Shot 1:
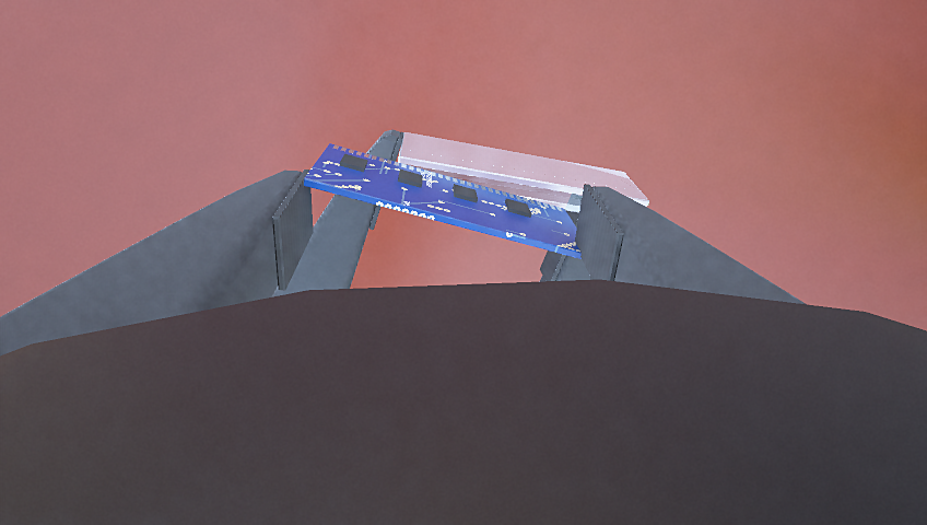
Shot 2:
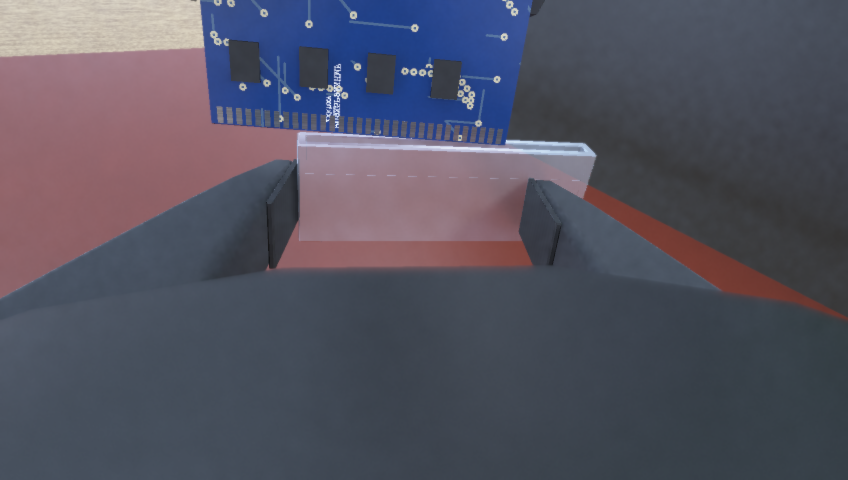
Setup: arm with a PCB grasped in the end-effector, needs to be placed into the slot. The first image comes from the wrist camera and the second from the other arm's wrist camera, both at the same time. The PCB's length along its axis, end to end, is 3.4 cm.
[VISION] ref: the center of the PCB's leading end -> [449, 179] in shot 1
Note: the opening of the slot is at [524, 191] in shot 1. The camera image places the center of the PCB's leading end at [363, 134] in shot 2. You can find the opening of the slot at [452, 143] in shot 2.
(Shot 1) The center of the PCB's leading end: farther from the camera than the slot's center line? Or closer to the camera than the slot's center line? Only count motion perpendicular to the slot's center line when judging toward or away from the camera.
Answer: closer

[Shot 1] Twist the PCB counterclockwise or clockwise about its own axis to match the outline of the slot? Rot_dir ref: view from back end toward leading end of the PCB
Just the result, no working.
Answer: counterclockwise

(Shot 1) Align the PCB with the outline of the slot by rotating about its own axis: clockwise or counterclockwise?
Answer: counterclockwise

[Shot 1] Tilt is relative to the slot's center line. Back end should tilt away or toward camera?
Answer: away

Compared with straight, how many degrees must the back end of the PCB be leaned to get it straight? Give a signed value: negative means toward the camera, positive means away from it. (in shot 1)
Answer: +3.3°

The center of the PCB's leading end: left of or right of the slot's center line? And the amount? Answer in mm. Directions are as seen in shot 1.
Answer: 19 mm left

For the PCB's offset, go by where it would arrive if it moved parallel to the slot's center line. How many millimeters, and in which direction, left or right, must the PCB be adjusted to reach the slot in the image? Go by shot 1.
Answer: 19 mm, right

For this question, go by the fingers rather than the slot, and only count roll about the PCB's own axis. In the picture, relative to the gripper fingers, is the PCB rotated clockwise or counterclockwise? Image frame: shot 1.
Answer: It's rotated clockwise.

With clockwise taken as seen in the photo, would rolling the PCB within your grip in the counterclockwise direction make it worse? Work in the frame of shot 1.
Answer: No

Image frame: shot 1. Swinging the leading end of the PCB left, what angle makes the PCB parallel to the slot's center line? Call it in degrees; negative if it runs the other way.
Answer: -1.6

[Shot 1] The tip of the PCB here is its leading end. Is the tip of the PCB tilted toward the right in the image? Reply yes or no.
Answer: no
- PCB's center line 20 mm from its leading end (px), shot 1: [452, 202]
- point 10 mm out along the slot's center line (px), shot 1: [529, 204]
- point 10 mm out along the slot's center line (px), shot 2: [458, 102]
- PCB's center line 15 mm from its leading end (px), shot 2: [366, 66]
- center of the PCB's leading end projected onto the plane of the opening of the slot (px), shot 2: [362, 139]
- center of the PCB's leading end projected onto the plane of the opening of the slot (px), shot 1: [449, 177]

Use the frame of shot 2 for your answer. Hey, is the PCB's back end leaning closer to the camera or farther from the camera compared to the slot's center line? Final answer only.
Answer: farther

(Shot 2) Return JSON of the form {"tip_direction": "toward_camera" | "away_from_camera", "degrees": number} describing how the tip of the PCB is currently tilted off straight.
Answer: {"tip_direction": "toward_camera", "degrees": 3.6}

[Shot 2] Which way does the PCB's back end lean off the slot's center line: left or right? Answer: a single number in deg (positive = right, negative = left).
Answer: -0.5

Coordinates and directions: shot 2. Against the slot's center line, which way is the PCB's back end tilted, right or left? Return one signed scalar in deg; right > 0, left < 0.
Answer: -0.5
